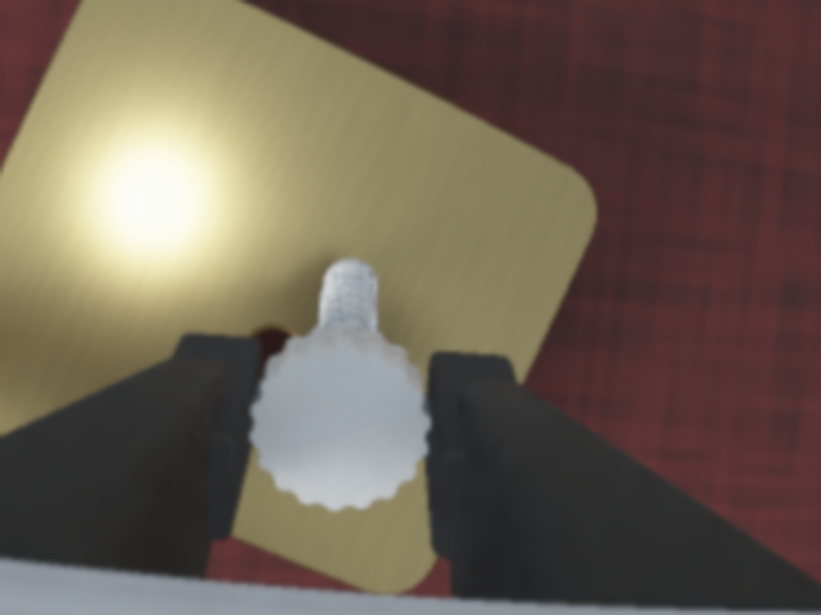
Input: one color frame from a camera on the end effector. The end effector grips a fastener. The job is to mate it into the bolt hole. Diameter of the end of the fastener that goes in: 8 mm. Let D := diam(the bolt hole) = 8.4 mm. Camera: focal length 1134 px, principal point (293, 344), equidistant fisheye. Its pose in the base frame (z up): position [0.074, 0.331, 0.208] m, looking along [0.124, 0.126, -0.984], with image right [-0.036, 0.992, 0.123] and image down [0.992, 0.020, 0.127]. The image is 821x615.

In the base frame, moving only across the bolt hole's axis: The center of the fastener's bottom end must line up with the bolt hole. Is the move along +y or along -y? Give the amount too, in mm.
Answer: 10 mm -y
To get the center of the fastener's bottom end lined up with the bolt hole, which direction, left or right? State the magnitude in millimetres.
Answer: 11 mm left
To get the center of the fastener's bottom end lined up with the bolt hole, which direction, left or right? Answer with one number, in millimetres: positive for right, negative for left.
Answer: -11
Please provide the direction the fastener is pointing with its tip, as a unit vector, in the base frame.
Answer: [-0.22, 0.18, -0.96]
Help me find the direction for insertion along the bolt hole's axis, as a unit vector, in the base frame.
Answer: [0.00, 0.00, -1.00]
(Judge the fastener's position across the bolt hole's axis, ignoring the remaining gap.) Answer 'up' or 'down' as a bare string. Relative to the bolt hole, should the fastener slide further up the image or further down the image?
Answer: down
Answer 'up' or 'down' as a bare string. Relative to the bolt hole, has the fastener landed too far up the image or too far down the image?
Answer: up
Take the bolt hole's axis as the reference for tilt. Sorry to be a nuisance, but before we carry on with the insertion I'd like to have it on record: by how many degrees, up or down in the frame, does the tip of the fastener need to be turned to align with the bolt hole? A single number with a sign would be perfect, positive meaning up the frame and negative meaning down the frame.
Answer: -13°
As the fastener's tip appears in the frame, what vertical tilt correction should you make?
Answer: Tip tilted down
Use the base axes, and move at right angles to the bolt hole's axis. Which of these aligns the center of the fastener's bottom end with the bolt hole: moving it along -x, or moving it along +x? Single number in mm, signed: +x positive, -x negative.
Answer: 12
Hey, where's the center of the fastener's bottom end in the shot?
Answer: (350, 282)
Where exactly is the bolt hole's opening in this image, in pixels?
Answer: (273, 355)
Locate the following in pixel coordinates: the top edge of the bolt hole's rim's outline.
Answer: (273, 328)
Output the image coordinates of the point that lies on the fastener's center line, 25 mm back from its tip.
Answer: (346, 338)
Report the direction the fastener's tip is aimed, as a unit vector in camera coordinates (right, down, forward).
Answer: [0.07, -0.34, 0.94]
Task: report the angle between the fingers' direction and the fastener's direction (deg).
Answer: 0
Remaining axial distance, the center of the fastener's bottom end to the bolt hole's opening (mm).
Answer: Can't tell exactly when looking along the axis: roughly 0 to 10 mm. A side view would settle it.
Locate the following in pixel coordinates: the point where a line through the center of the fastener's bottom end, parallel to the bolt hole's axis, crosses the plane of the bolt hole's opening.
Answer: (342, 279)
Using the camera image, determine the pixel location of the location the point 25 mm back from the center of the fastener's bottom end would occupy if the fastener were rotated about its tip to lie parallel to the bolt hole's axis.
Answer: (384, 297)
